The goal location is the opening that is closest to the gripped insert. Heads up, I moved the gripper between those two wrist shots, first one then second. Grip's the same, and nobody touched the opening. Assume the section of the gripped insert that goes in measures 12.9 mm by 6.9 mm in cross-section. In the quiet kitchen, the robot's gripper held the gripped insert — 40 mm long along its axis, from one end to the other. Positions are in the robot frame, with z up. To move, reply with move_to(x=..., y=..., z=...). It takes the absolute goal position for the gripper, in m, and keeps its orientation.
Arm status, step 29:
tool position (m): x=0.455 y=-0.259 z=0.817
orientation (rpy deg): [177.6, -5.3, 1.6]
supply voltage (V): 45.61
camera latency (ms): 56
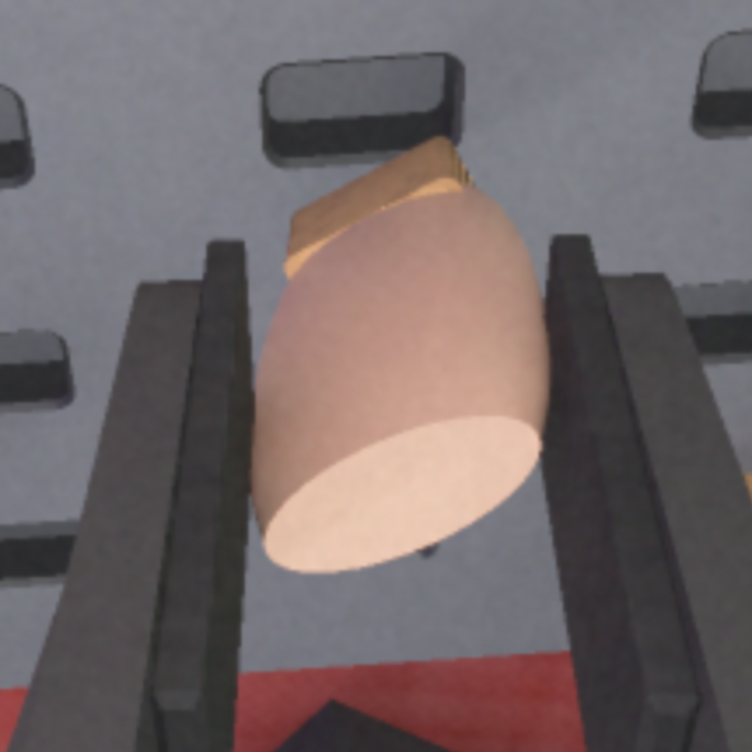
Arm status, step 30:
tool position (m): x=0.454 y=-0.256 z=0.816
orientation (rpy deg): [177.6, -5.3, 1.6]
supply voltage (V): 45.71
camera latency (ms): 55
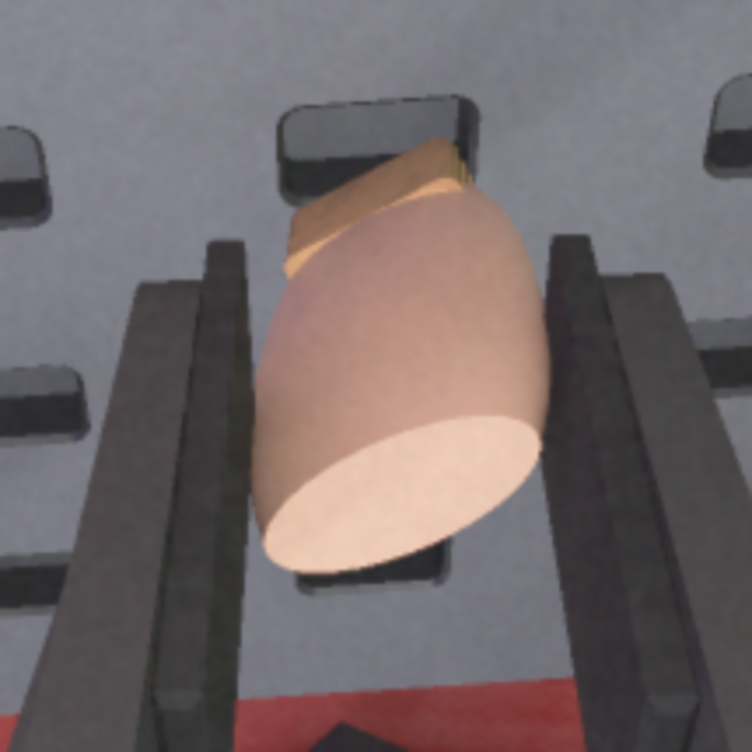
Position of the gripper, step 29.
x=0.455 y=-0.259 z=0.817
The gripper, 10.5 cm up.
move_to(x=0.454, y=-0.256, z=0.921)
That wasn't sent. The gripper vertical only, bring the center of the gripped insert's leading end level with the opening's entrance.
move_to(x=0.454, y=-0.256, z=0.811)
